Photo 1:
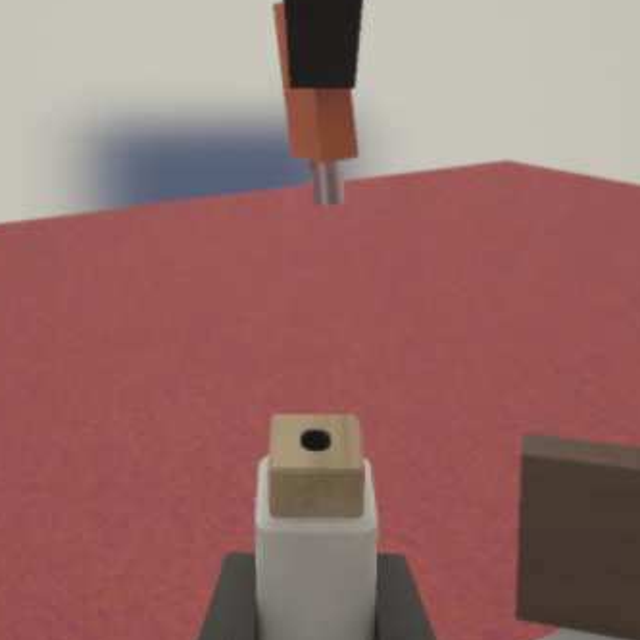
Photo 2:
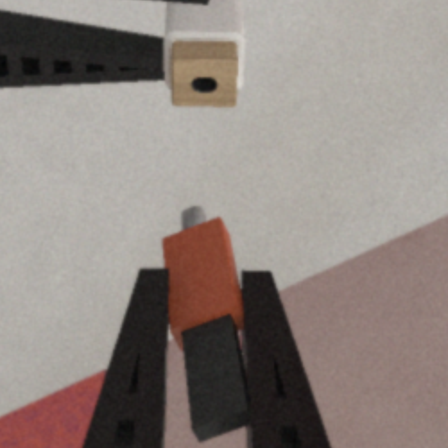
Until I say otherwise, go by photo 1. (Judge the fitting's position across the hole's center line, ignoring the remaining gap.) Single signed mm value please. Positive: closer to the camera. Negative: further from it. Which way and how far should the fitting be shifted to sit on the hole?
-1.9
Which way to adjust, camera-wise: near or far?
Far.
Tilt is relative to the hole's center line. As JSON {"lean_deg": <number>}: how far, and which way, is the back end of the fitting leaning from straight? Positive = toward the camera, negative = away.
{"lean_deg": -6}
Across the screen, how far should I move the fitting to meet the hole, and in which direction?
1.4 mm to the left
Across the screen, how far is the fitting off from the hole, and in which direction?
1.4 mm to the right
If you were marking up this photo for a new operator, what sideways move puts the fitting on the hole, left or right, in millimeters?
Left, 1.4 mm
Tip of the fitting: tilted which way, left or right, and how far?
7° to the right
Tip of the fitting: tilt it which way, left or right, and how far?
7° to the left
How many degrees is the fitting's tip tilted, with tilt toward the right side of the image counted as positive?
7°
